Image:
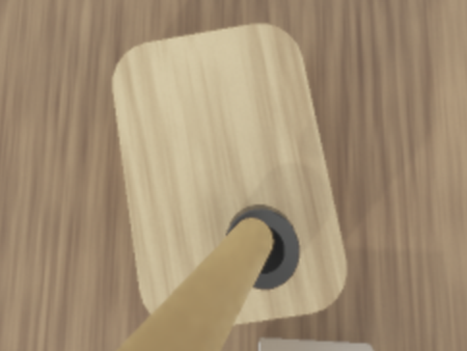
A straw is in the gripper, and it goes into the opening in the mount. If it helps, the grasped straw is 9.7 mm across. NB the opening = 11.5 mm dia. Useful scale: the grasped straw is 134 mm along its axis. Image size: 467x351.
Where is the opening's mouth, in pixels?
(262, 249)
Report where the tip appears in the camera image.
(252, 239)
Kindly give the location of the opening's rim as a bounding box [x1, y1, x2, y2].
[239, 224, 284, 273]
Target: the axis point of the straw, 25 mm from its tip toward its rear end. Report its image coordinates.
(238, 259)
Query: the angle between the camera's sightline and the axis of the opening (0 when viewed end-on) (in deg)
10
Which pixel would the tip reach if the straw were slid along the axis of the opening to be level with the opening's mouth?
(252, 233)
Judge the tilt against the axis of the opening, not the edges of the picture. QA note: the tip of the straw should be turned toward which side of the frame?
Left
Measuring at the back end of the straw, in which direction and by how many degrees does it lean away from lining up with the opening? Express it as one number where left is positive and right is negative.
+7°
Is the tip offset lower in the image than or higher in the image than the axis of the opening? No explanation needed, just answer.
higher
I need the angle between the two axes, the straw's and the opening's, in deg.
7
